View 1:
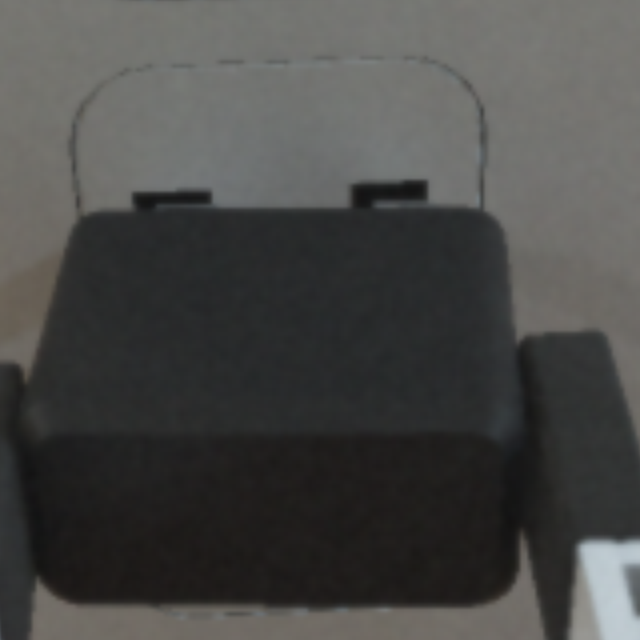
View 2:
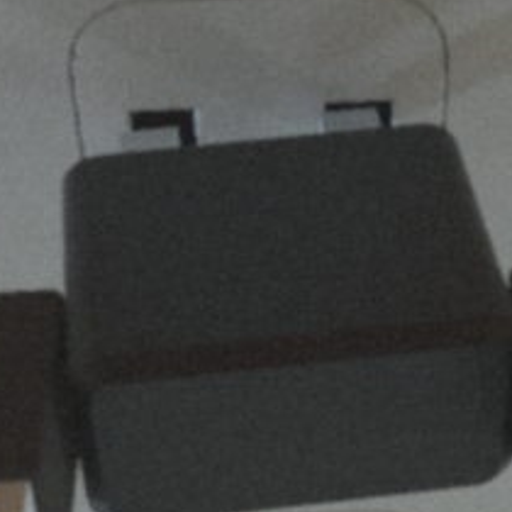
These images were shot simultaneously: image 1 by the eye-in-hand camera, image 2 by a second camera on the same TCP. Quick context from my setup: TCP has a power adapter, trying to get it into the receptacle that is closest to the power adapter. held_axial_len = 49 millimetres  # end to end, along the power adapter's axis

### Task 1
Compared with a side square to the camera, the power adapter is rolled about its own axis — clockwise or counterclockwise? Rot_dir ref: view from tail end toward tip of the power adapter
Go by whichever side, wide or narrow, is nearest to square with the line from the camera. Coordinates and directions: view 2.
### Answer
clockwise

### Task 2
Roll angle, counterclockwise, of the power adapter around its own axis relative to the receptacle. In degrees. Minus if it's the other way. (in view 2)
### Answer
0.5

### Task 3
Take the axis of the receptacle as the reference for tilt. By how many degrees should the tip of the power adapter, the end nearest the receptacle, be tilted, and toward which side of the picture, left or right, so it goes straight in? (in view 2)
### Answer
4.9° to the right

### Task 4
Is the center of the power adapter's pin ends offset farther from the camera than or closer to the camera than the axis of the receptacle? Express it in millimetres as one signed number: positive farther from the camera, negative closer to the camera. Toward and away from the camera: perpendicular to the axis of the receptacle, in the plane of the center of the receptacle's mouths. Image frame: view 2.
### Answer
-0.1
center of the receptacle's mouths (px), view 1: [281, 210]
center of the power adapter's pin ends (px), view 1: [296, 218]
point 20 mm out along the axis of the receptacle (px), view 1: [288, 320]
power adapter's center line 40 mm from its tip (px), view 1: [276, 457]
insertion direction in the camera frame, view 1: [-0.05, -0.63, 0.78]
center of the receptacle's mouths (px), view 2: [262, 126]
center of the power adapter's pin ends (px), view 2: [249, 133]
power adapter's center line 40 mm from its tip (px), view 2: [292, 374]
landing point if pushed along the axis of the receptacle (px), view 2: [248, 126]
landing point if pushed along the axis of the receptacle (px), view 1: [296, 211]

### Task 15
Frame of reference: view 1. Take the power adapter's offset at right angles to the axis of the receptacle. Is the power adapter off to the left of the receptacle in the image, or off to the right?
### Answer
It's off to the right.
